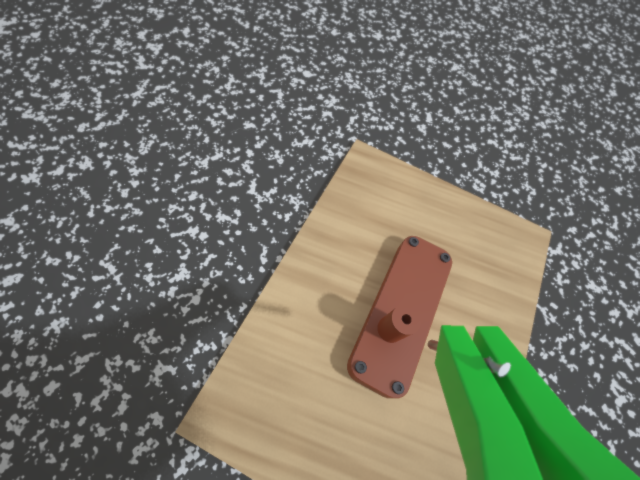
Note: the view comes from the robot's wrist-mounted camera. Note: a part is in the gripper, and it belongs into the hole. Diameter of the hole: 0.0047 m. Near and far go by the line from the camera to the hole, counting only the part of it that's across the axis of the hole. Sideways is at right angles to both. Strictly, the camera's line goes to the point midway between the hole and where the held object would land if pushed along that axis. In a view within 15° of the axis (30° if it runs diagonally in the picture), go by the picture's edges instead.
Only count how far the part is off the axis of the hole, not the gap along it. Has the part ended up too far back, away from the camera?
No

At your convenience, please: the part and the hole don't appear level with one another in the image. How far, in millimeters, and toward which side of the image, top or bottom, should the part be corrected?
Toward the top, 12.8 mm

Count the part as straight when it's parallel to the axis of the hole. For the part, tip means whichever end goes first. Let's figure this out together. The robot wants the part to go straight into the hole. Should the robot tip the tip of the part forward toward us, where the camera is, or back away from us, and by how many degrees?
Forward toward us, 13 degrees.

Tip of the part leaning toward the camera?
No

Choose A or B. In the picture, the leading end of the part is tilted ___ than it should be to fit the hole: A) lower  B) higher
B

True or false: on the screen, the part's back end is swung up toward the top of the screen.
False

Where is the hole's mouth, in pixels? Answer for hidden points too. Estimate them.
(406, 319)

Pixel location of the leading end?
(432, 344)

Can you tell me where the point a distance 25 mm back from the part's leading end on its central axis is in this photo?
(457, 353)

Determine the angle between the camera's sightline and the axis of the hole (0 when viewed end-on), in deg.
24

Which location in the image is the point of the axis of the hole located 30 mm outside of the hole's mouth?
(434, 301)

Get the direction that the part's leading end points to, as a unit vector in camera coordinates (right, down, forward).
[0.03, 0.20, 0.98]

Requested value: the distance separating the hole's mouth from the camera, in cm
16.1 cm

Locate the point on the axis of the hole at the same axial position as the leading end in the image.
(429, 305)

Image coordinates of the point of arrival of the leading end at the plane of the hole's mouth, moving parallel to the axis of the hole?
(407, 353)
